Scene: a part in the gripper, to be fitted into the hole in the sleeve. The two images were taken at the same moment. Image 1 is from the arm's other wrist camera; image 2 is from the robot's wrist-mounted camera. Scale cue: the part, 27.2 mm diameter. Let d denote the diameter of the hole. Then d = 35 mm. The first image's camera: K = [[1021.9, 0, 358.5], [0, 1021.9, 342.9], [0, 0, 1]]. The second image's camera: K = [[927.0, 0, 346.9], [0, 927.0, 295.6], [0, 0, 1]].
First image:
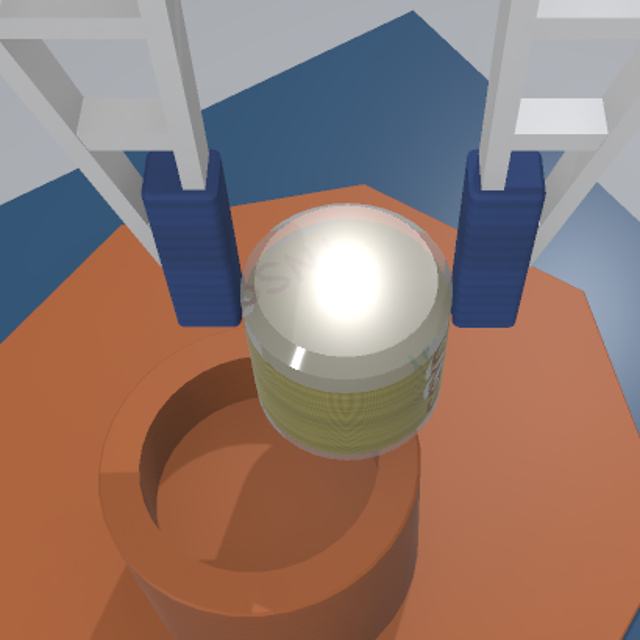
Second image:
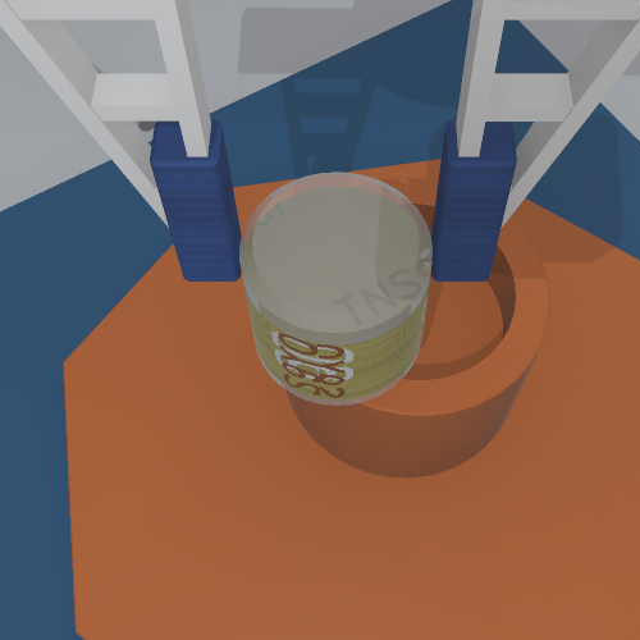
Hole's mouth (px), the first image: (259, 457)
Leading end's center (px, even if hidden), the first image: (348, 382)
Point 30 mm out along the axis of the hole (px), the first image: (230, 345)
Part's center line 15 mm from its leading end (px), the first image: (347, 329)
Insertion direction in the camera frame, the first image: [0.04, 0.54, 0.84]
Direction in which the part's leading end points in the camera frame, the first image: [0.00, 0.52, 0.86]
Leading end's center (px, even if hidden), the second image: (338, 334)
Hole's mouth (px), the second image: (414, 287)
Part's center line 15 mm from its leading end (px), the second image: (336, 286)
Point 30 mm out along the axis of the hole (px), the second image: (433, 183)
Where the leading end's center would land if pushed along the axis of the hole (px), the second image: (337, 342)
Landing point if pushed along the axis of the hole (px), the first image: (349, 391)

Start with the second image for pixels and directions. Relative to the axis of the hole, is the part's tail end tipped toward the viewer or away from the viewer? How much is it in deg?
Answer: 1.7° away

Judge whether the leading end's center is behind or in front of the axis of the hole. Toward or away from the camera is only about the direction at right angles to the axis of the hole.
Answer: In front

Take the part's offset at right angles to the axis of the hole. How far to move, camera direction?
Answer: 12.2 mm away from the camera.

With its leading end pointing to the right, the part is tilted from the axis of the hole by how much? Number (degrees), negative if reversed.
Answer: +2.0

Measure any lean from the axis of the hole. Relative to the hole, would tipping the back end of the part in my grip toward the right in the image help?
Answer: Yes

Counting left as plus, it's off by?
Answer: 11.8 mm

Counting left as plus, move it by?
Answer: -11.8 mm
